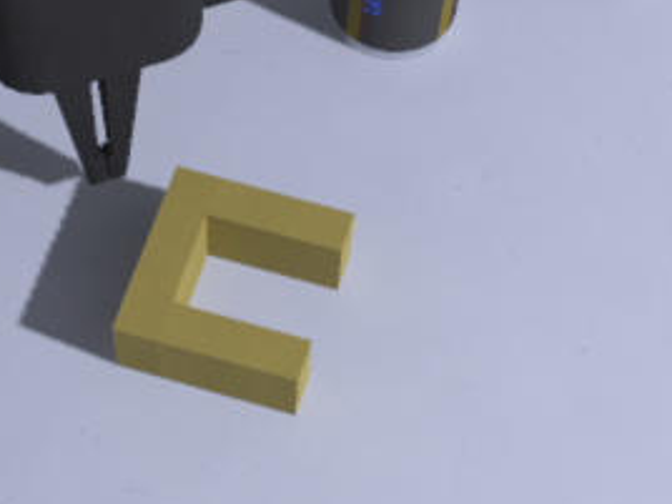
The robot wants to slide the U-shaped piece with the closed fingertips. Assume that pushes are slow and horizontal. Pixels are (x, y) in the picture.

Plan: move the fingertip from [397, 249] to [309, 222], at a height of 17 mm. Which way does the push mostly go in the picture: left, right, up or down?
left

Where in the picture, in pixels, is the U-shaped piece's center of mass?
[221, 285]

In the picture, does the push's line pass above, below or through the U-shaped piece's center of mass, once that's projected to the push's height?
Above it

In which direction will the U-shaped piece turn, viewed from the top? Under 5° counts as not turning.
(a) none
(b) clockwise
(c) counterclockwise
c
